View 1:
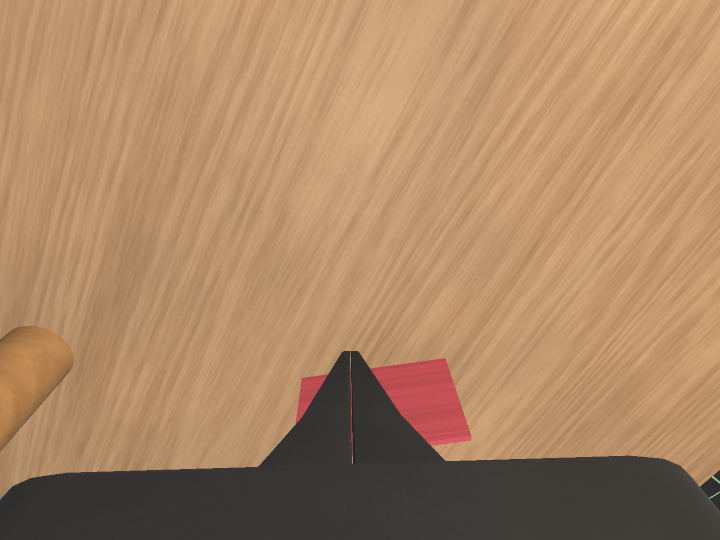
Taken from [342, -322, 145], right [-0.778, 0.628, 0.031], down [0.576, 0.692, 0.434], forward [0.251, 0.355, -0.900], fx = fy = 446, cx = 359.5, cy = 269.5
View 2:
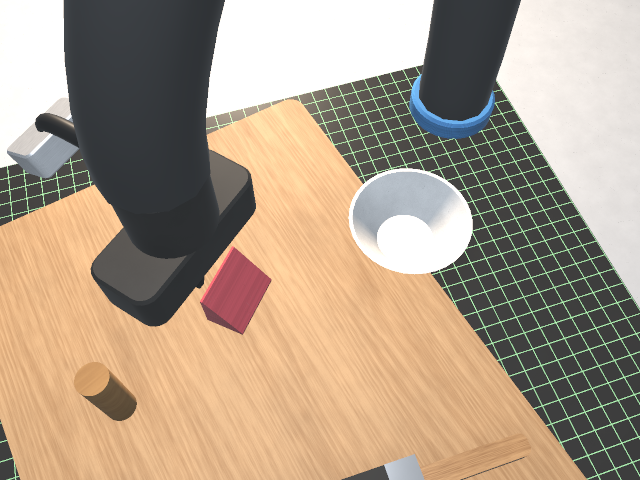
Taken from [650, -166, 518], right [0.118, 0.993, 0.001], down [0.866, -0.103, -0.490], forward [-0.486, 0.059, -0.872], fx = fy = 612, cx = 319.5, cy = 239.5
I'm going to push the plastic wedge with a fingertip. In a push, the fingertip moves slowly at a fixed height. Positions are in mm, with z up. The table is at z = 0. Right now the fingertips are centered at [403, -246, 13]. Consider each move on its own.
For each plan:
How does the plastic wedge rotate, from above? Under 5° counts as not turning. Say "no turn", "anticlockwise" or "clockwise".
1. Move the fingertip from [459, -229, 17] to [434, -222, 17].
no turn
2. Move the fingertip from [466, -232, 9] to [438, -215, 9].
anticlockwise
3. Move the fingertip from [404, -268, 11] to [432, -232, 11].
anticlockwise
